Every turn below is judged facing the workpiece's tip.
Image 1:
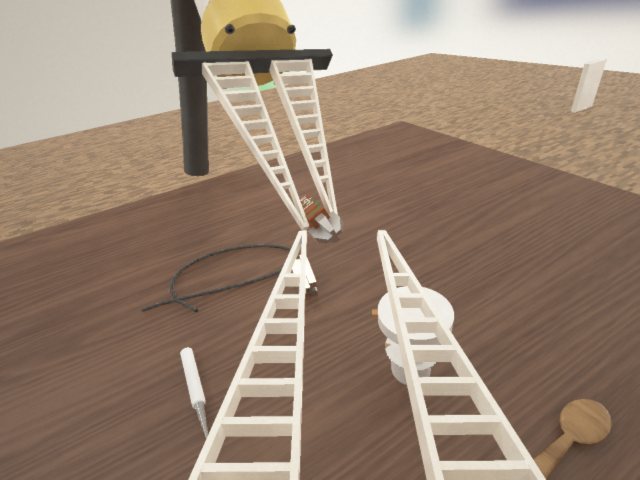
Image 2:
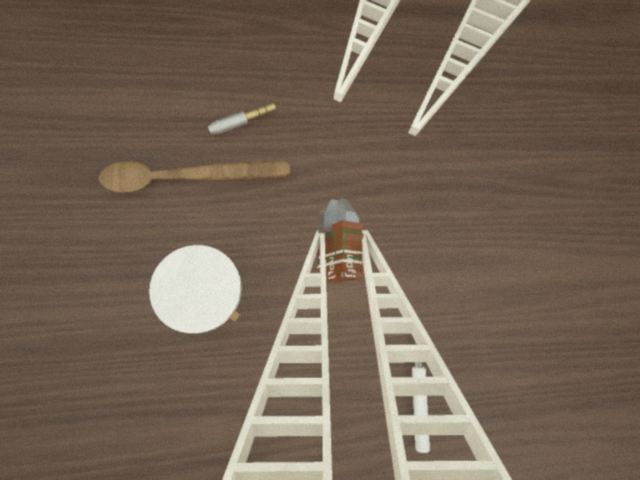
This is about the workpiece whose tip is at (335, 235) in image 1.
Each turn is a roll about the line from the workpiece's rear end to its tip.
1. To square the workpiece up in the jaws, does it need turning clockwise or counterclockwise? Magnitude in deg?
clockwise, 31°
